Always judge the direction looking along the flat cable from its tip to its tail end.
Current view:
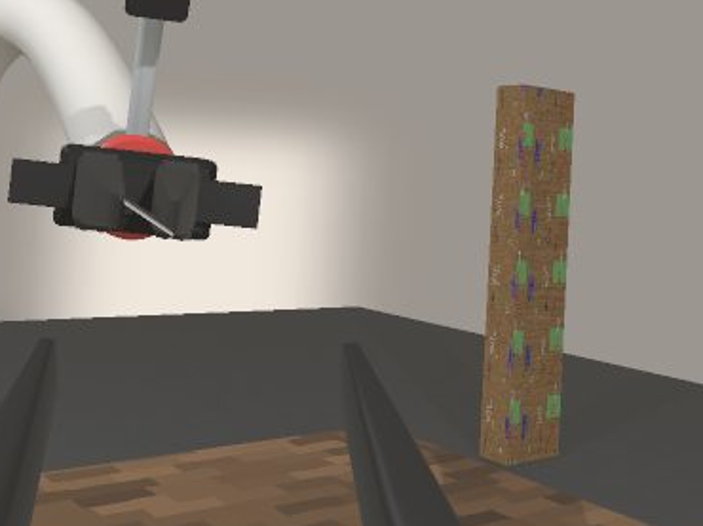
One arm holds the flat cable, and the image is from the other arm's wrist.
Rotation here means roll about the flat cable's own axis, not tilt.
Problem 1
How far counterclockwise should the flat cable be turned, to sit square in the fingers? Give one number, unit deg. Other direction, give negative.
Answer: 28

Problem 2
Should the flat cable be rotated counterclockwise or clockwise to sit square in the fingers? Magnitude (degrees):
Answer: 28 degrees counterclockwise
